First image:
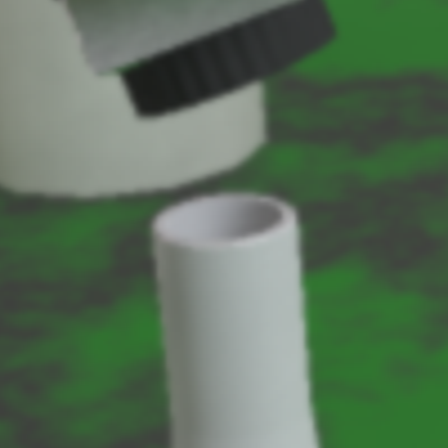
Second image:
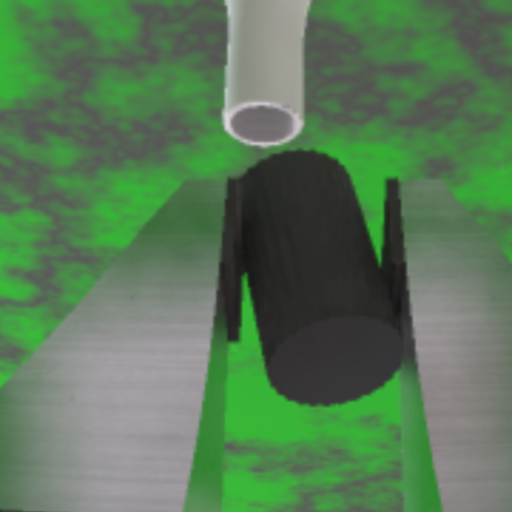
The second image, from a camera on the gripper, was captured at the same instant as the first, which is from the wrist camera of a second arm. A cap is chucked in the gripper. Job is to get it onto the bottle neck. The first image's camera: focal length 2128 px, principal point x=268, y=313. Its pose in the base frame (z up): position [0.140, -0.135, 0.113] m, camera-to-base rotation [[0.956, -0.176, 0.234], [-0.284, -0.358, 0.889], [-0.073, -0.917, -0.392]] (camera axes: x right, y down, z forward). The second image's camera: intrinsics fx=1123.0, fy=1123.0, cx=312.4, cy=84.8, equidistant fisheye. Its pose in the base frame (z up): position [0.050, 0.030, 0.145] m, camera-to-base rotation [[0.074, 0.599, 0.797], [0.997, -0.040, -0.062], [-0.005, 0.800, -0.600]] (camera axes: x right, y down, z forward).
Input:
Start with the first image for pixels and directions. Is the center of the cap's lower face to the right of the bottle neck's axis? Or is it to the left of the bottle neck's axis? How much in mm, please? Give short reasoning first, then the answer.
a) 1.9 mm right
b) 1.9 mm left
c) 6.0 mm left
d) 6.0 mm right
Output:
Leading end at x=237, y=74, bottle neck at x=224, y=218
Gap along the axis ≈ 9.9 mm
Pushed straight on, it lands at x=247, y=196
Its miss has a component of 24.9 px to the right
Scale that way ≈ 12.9 px/mm
Offset = 24.9 / 12.9 = 1.9 mm
Answer: a
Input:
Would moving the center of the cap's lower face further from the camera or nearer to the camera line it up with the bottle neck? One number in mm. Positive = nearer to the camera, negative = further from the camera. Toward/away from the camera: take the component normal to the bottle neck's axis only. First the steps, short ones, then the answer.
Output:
The first image: leading end at x=237, y=74, bottle neck at x=224, y=218
The second image: leading end at x=292, y=196, bottle neck at x=262, y=124
Let g be the gap along the axis, d the offset away from the first image's camera, and s the offset to the right in the first image
s ≈ 1.9 mm
In the first image it looks 10.9 mm out along the axis: 0.94 g + 0.35 d = 10.9
In the second image it looks 4.4 mm across the axis (right is positive): 0.99 d - 0.11 s = 4.4
Solving: g = 9.9 mm, d = 4.7 mm
Answer: 4.7
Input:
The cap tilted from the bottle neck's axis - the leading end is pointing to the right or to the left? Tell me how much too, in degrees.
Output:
18° right
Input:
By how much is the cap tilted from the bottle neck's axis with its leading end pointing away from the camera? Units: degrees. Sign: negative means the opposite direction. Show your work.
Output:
If it were straight, the cap would be seen about 73° from end-on
It's seen about 82° from end-on
Its back end leans 82 - 73 = 9° further from the camera, so its leading end points nearer to the camera
Answer: -9
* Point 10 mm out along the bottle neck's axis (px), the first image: x=213, y=93
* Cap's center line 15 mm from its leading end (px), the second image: x=313, y=274
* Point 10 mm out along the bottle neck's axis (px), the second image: x=260, y=186
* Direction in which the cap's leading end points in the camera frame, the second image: [-0.19, -0.59, 0.79]
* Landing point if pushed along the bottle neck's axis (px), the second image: x=293, y=135
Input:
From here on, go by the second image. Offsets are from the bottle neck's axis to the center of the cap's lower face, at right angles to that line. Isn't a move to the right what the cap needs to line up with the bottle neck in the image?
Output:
No
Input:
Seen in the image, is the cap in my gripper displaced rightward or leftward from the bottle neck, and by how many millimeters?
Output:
Rightward, 4.3 mm
